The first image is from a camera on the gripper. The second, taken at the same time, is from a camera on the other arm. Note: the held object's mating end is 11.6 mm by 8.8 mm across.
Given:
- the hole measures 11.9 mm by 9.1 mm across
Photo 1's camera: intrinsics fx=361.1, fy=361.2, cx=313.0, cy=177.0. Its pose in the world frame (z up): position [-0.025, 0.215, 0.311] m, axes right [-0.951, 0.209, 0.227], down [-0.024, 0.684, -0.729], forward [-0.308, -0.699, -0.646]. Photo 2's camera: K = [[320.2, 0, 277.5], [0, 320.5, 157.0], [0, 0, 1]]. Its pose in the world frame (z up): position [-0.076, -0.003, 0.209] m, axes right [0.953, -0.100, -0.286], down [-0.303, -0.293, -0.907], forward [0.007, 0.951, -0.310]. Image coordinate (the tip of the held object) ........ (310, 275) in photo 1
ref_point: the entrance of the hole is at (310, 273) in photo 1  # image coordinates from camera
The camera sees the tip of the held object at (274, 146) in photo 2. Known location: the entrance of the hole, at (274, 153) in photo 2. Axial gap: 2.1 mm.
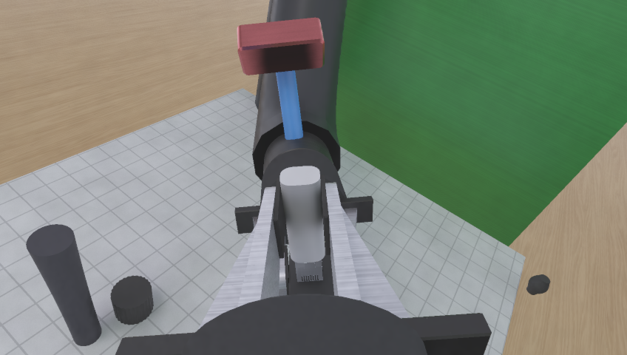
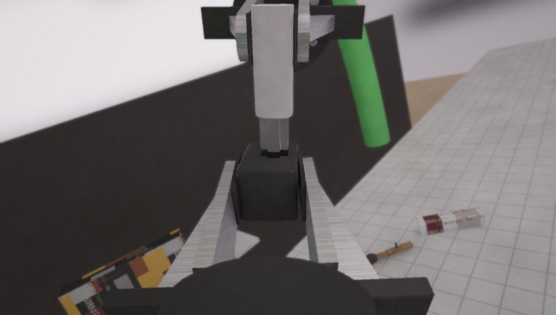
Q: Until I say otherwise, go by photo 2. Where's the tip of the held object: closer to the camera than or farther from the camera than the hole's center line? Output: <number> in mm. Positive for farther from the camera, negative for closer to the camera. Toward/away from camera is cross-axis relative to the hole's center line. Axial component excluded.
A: 2.8
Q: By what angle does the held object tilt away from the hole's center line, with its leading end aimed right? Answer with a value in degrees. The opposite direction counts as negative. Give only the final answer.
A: -1
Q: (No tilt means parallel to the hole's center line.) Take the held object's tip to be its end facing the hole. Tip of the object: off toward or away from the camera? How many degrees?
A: Away, 7°
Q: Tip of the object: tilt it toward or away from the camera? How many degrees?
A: Toward, 7°
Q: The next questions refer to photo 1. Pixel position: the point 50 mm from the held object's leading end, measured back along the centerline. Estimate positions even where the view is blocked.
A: (301, 187)
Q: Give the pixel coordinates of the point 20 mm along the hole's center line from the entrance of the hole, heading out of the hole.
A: (308, 246)
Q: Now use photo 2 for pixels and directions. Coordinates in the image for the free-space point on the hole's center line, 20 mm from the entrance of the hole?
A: (272, 107)
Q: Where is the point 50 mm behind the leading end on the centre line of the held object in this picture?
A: (272, 21)
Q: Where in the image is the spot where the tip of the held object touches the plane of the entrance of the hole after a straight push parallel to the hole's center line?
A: (275, 151)
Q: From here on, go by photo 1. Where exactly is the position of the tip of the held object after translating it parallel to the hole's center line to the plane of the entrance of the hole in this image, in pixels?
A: (310, 278)
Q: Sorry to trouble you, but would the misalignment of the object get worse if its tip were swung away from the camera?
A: No
